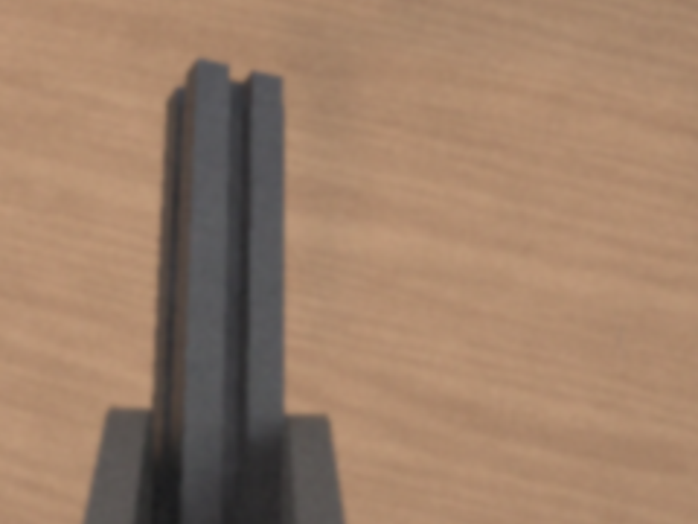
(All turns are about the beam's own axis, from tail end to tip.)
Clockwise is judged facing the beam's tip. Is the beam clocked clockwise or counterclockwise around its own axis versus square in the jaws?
Counterclockwise
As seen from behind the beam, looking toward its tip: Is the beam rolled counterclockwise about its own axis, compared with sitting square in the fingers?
No
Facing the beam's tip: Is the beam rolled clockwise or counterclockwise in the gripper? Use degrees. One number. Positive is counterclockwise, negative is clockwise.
+21.1
